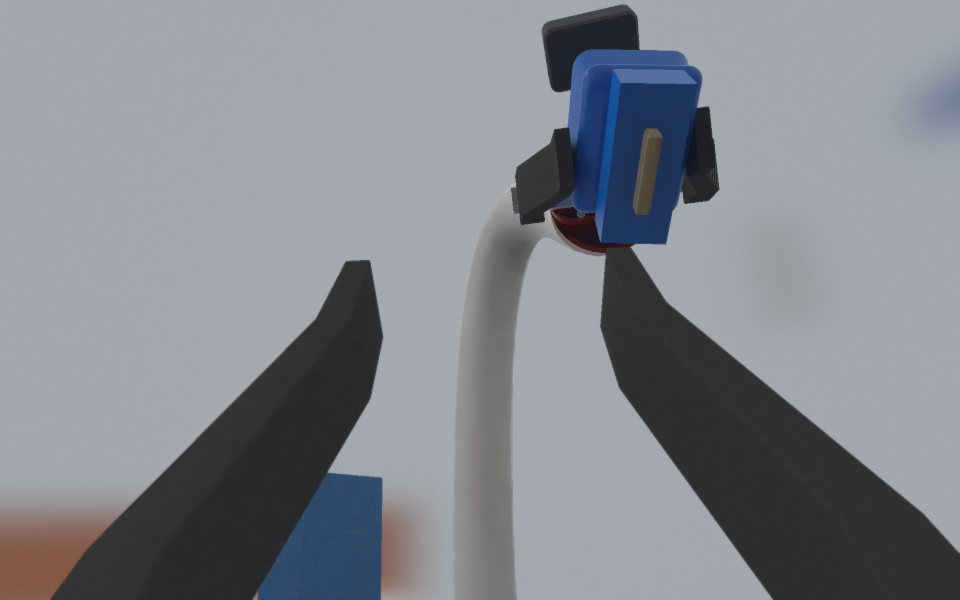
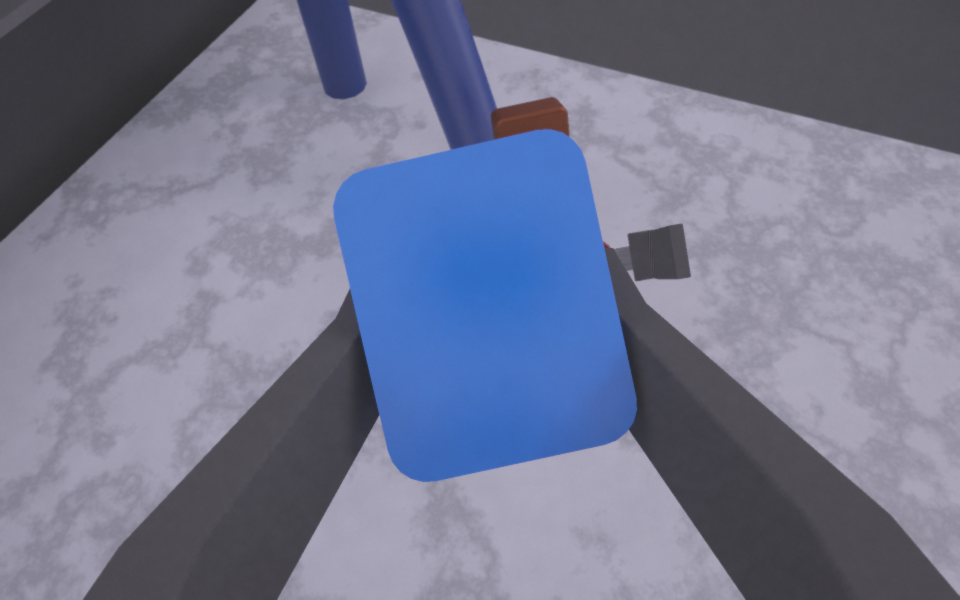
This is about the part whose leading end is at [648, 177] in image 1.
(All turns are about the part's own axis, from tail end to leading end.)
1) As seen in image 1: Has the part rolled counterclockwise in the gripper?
No

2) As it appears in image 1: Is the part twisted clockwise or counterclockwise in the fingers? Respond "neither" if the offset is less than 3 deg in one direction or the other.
Clockwise

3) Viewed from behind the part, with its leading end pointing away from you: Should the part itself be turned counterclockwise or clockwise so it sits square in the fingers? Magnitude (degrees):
Clockwise, 10 deg
